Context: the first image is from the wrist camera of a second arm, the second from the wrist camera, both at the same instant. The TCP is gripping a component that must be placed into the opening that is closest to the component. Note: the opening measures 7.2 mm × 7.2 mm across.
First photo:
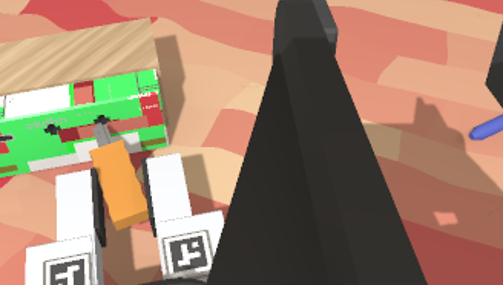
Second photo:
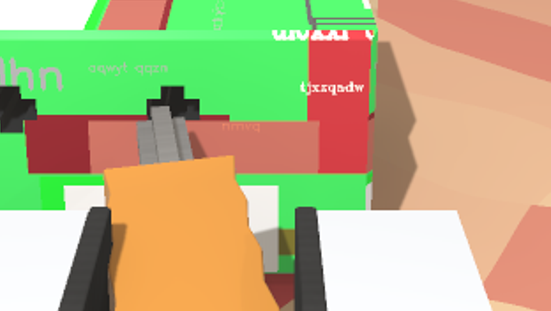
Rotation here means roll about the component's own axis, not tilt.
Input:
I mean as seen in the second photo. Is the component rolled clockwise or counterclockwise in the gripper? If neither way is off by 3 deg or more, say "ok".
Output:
ok
